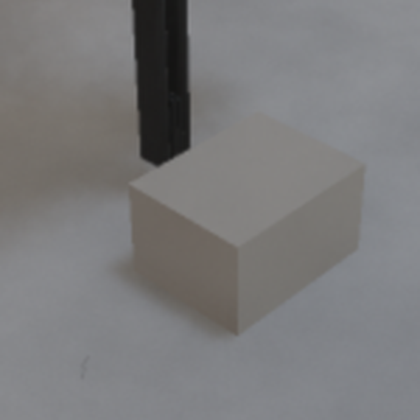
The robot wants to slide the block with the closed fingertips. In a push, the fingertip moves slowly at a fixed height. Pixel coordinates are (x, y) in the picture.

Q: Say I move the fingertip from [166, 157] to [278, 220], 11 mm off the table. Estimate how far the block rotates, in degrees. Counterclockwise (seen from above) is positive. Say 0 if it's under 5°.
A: -22
